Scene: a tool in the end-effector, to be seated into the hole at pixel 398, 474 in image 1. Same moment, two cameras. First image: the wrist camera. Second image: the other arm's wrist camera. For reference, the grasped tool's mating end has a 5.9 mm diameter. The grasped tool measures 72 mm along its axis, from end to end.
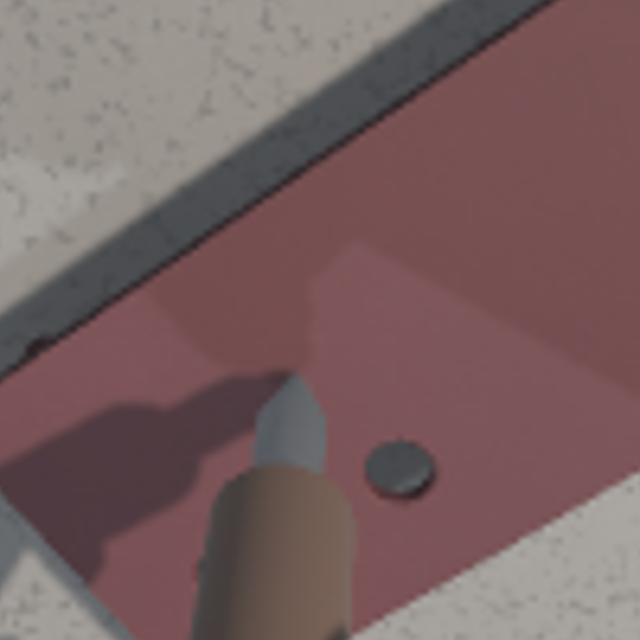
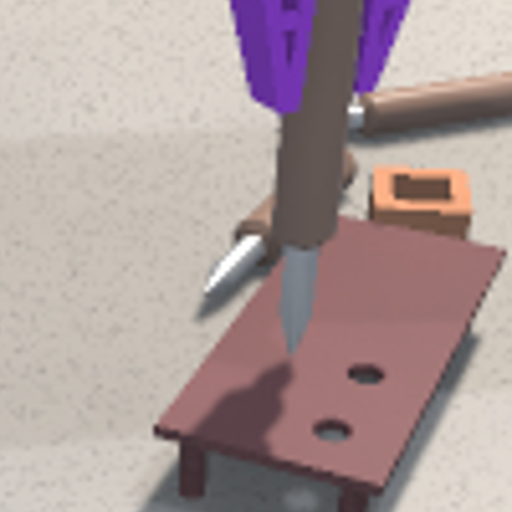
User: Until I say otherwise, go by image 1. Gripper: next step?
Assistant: Shift the tool 9.3 mm right and 10.1 mm away from the camera. Then guide it straight in.
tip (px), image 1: [296, 378]
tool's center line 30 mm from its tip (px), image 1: [278, 560]
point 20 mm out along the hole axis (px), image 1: [401, 594]
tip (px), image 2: [291, 355]
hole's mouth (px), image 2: [365, 373]
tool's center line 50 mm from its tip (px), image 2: [317, 89]
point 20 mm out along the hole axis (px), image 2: [380, 274]
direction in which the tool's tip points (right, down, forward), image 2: [0.02, 0.76, 0.65]
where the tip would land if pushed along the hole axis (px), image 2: [290, 360]
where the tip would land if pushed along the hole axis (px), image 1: [297, 372]
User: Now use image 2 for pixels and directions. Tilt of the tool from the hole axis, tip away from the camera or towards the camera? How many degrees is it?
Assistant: away, 1°
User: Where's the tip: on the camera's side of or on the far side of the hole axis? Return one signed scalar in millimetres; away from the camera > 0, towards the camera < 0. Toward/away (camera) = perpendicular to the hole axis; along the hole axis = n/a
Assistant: +1.8
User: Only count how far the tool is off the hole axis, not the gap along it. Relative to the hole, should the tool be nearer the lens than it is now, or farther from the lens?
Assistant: Nearer
